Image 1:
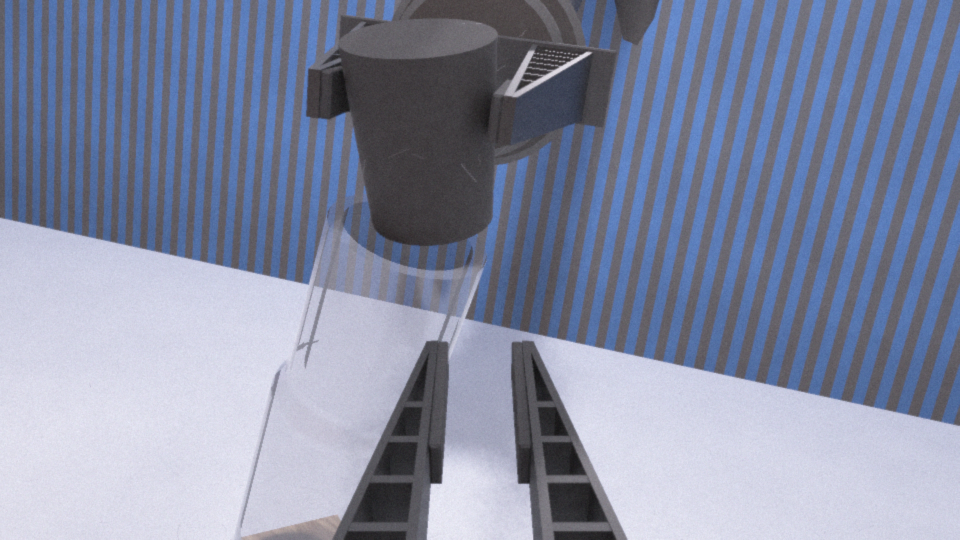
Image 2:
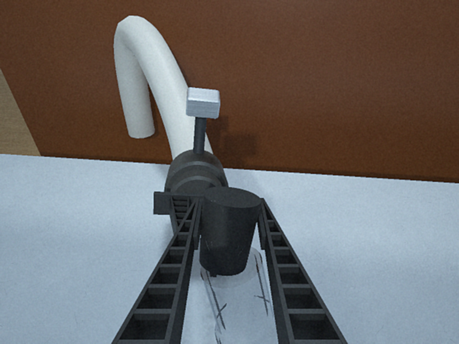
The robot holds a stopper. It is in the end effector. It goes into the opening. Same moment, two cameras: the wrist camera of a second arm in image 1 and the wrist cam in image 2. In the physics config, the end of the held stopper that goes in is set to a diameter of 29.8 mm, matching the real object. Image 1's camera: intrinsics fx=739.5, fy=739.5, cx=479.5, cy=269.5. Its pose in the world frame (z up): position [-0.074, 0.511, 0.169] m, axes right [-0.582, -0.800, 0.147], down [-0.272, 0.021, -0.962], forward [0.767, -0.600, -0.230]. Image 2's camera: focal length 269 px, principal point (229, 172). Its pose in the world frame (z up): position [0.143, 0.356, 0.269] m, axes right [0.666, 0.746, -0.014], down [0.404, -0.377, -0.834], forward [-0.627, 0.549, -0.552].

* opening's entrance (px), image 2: (231, 264)
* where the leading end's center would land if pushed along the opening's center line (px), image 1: (426, 235)
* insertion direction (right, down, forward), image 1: [-0.31, 0.84, 0.45]
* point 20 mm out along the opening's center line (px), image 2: (223, 235)
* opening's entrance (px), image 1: (408, 233)
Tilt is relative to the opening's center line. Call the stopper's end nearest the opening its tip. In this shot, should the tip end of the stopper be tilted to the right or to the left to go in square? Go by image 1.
It should be tilted to the left.
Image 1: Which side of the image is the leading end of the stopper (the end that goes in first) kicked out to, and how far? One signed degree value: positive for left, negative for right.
-20.3°
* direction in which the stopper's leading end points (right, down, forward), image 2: [-0.13, 0.96, 0.25]
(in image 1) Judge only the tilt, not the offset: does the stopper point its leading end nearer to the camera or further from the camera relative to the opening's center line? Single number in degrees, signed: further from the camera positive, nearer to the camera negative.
4.7
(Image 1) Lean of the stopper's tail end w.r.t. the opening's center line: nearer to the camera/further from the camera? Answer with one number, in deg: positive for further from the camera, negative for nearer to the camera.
-4.7
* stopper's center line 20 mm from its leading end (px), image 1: (425, 132)
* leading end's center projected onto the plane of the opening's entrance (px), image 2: (224, 267)
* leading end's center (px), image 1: (432, 216)
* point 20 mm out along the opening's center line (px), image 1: (434, 153)
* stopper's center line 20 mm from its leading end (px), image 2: (227, 229)
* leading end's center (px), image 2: (222, 261)
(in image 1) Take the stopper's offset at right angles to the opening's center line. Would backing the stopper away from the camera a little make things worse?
Yes
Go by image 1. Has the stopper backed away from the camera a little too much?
Yes
